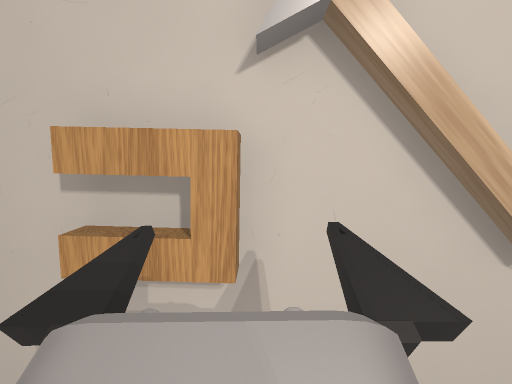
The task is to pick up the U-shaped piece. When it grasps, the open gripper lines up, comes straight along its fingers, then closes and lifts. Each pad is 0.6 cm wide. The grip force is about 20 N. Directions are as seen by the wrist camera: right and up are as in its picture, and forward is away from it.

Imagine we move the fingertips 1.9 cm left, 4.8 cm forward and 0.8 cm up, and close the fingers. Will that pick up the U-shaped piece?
Yes.

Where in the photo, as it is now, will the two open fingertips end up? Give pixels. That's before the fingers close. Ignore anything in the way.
(155, 207) and (277, 204)

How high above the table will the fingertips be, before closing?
1.8 cm
